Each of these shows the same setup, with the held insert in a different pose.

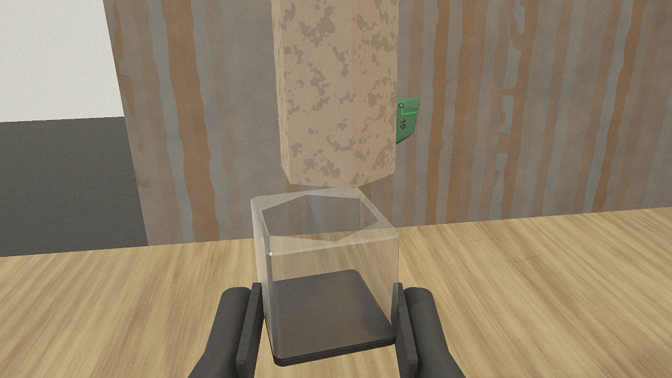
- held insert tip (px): (336, 169)
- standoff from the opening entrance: 1.2 cm

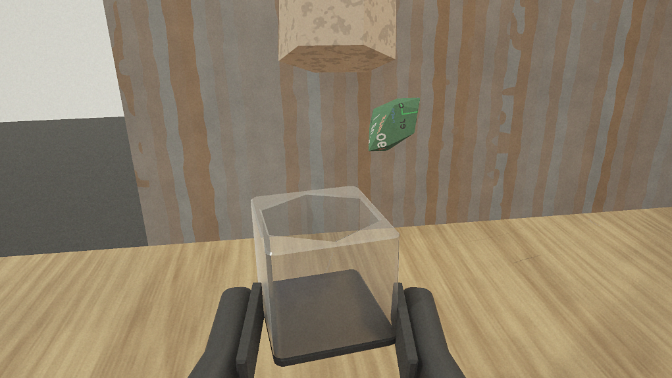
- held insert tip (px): (336, 60)
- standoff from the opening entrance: 3.1 cm

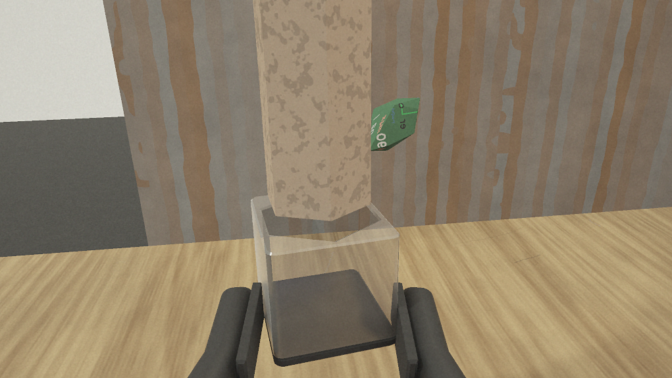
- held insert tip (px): (317, 199)
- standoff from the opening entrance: 0.3 cm

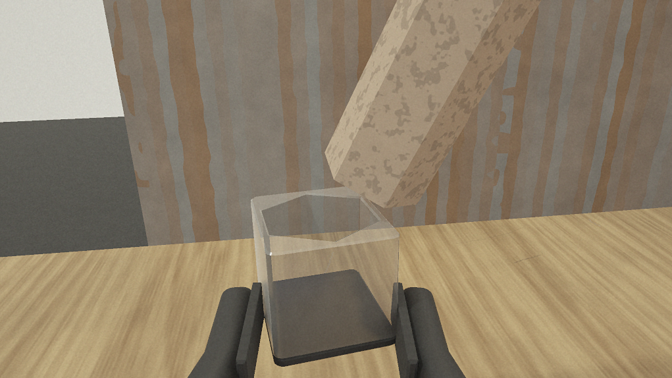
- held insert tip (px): (370, 178)
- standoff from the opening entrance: 0.7 cm

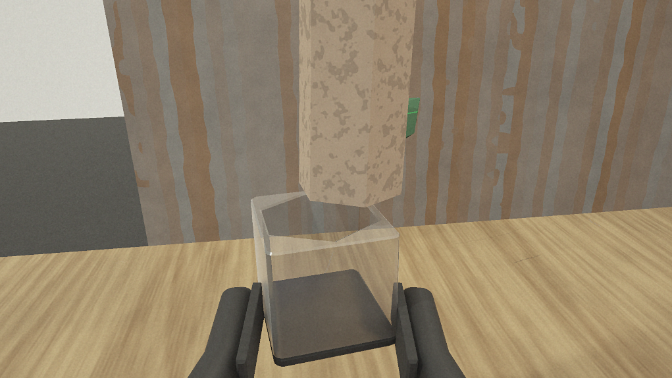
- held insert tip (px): (348, 188)
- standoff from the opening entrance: 0.5 cm

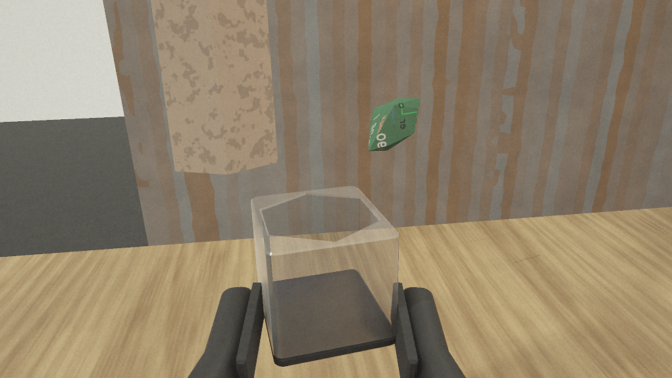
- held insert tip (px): (227, 159)
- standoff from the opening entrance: 1.2 cm

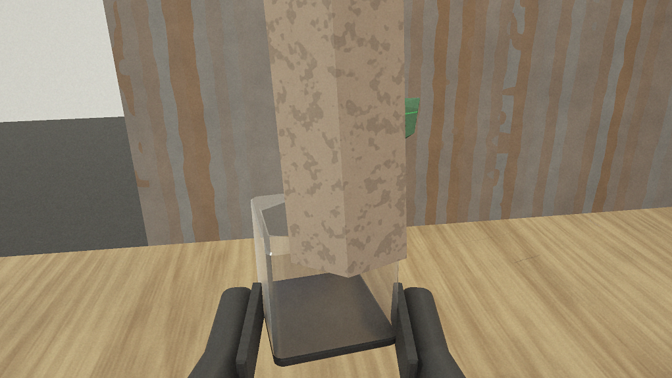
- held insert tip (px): (349, 245)
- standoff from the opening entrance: 0.1 cm

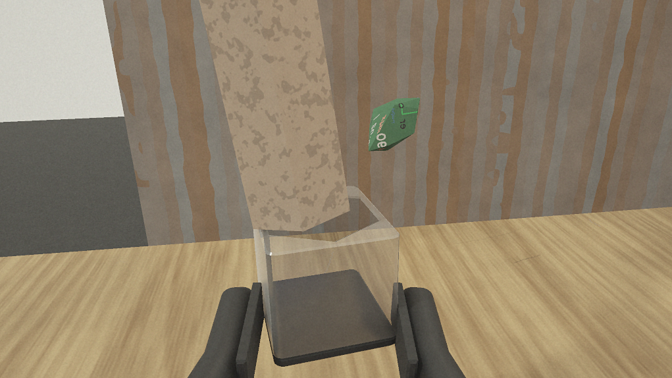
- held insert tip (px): (300, 209)
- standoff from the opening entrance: 0.2 cm
